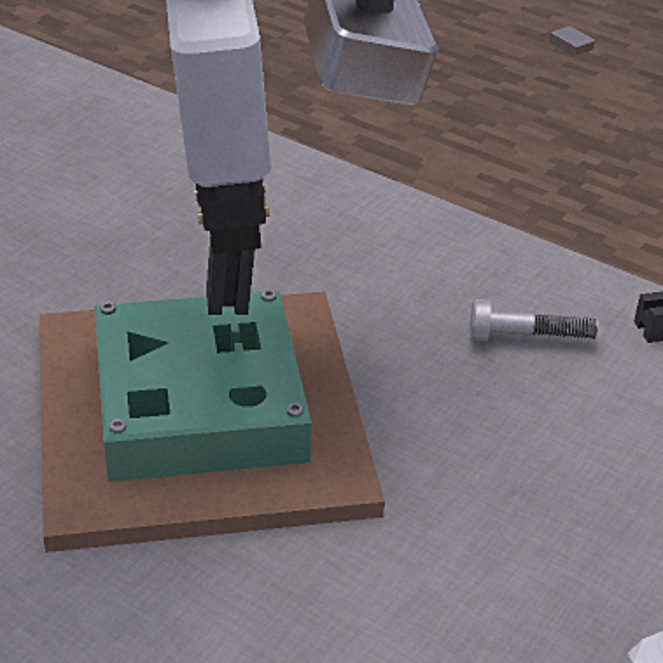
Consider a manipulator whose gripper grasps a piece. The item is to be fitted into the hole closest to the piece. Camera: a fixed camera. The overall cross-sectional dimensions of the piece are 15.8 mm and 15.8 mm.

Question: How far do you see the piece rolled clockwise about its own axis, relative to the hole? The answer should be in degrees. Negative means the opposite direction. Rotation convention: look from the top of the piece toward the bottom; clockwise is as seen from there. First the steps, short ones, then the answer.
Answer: Across its bottom, its midline runs from (207, 302) to (246, 303)
Matched to the hole, that would run from (207, 303) to (246, 302)
So it's rolled about 2° clockwise
Answer: 2
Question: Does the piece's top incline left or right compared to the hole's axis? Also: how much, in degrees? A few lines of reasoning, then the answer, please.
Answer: Bottom at (227, 302)
20 mm back along its center line: (230, 262)
If it were straight, that would be at (226, 262)
The difference has a component of 4.4 px right
At about 2.56 px/mm, that's 4.4 / 2.56 = 1.7 mm
Its top leans asin(1.7 / 20) = 5° that way, so its bottom points left
Answer: right, 5°
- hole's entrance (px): (236, 337)
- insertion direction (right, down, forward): [-0.03, 0.76, 0.65]
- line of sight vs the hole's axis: 51°
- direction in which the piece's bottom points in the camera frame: [-0.11, 0.75, 0.65]
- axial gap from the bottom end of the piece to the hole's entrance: 16.0 mm
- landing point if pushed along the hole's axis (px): (227, 333)
